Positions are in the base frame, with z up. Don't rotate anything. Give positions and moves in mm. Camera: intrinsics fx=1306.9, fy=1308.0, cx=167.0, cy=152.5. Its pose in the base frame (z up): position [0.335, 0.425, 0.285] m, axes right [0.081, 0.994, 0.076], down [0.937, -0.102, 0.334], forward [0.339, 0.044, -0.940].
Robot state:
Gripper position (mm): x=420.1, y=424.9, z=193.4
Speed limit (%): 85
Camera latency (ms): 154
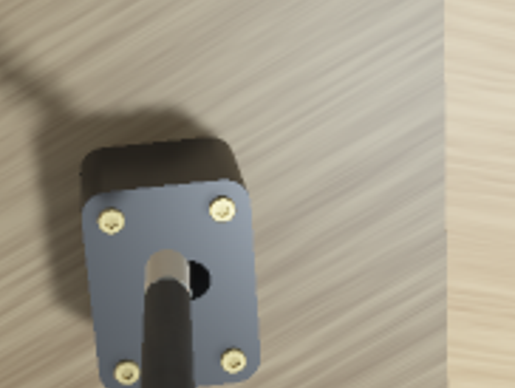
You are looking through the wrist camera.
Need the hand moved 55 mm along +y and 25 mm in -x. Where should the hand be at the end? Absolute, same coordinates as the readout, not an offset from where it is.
x=395.1, y=479.9, z=193.4
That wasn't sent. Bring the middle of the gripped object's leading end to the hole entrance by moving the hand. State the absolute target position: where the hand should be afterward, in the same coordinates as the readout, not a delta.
x=433.9, y=429.7, z=170.3
